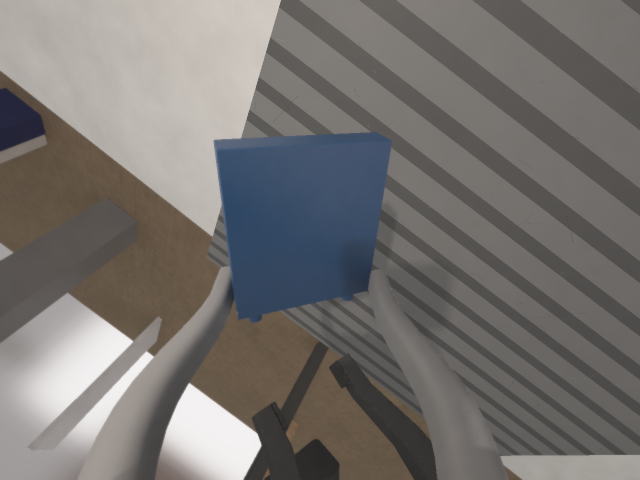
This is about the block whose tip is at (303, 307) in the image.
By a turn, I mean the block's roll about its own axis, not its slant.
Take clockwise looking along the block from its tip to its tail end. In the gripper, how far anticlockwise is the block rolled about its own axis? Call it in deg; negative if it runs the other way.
-18.7
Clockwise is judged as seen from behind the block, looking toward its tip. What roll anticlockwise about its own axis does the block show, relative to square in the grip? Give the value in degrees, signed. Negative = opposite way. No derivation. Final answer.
+18.7
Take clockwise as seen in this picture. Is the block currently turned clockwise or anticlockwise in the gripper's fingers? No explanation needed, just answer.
Anticlockwise
